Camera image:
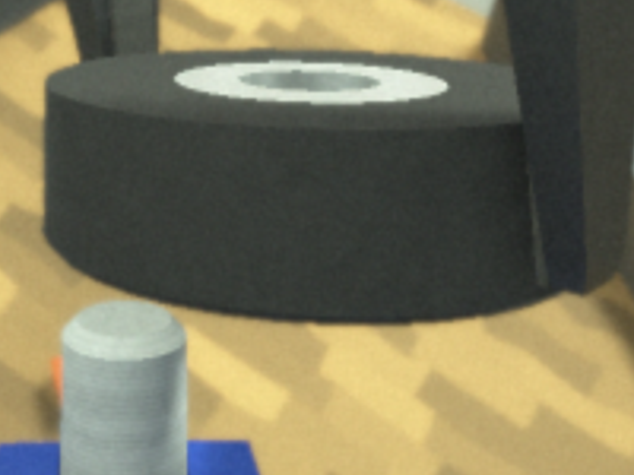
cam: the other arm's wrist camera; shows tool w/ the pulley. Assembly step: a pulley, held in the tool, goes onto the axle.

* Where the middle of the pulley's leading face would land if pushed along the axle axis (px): [311, 320]
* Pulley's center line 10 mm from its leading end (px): [309, 106]
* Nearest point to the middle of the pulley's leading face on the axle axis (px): [124, 235]
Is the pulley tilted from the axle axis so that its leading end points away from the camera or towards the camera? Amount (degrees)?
2° towards
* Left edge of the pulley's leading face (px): [45, 230]
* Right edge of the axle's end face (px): [171, 319]
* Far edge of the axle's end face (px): [127, 300]
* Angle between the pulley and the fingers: 7°
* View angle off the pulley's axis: 75°
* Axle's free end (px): [124, 317]
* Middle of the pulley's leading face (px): [310, 237]
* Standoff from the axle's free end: 6.3 mm
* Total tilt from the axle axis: 2°
